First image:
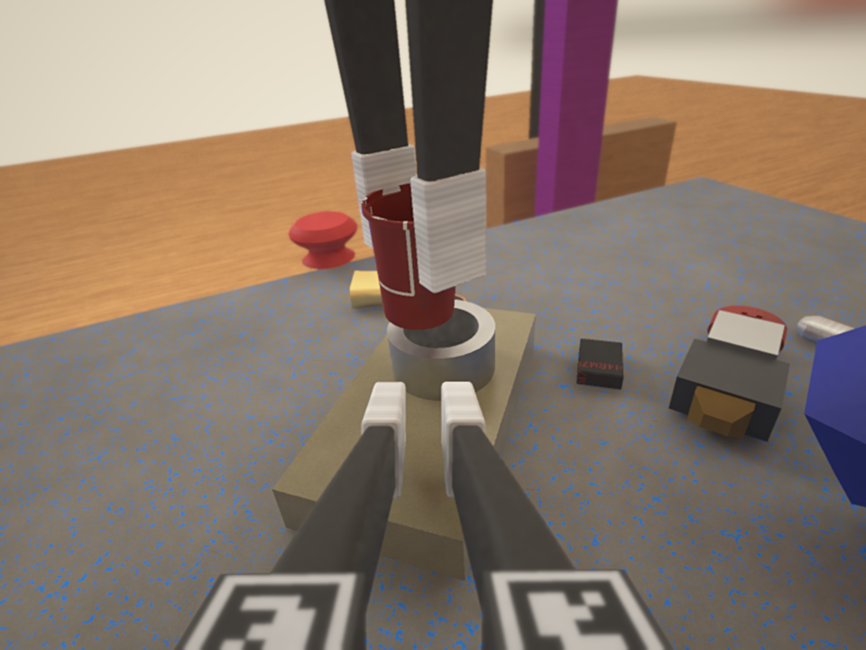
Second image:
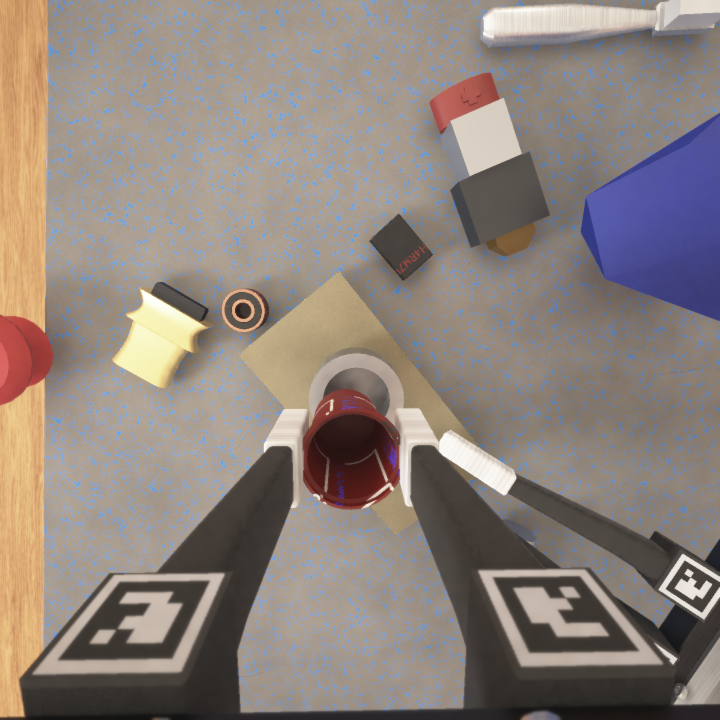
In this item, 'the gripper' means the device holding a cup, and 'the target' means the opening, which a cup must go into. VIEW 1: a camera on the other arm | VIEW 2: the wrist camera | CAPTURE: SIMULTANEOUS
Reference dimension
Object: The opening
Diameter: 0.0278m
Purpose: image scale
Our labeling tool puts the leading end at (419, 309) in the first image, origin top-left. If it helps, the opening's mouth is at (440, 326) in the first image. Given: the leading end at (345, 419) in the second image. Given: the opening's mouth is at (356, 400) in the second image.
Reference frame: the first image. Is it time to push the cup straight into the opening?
No. Tilt the cup's tail end 2 degrees left and 3 degrees away from the camera, pivoting on its leading end. Shift the cup 7.4 mm right and 1.0 mm toward the camera. Then slide it straight in.
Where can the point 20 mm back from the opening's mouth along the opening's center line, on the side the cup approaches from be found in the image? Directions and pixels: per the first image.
(437, 277)
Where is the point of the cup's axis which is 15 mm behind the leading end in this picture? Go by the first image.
(417, 272)
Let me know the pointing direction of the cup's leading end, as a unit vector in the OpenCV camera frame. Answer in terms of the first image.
[0.03, 0.81, 0.59]
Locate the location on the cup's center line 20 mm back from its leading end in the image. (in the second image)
(348, 436)
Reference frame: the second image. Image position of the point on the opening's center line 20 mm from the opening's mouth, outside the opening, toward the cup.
(357, 414)
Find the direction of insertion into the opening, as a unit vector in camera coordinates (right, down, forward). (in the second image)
[-0.02, -0.17, 0.99]
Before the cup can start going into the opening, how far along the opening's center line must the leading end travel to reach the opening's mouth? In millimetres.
7.3 mm
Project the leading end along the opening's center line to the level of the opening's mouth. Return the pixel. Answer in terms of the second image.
(345, 414)
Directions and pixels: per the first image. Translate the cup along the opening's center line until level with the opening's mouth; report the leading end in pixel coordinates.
(420, 326)
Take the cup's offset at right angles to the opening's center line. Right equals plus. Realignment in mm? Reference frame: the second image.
4.4 mm
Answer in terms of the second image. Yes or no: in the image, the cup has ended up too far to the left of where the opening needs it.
Yes
